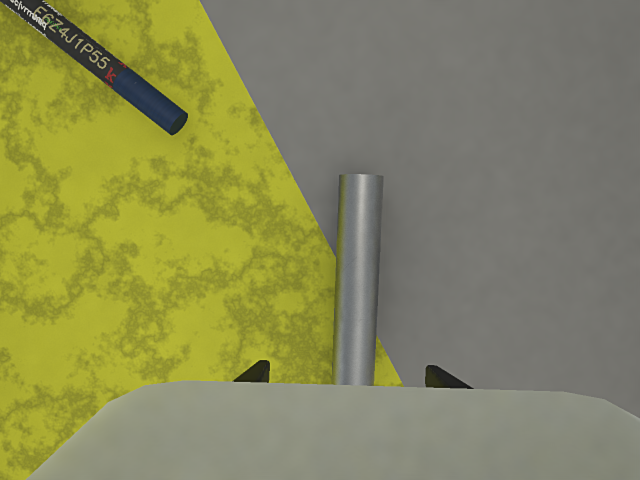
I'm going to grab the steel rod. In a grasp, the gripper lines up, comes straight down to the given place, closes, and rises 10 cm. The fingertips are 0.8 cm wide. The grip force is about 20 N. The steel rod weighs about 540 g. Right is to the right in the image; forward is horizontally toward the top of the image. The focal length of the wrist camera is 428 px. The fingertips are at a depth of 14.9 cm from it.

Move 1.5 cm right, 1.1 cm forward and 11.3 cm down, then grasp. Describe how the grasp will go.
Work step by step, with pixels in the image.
Open fingertips: [317, 279] and [406, 281]
Their height above the table: 0.7 cm
Way in: clear.
The fingers overlap it by 1.9 cm from their tips.
Width at the pads: 2.5 cm
Once gripped, the pads press on it head-on.
Weight: about 540 g
Center of mass: [356, 289], 0.5 cm horizontally from the middle of where it's gripped
The pads can hold that.
Answer: It's held firmly, and lifts cleanly.
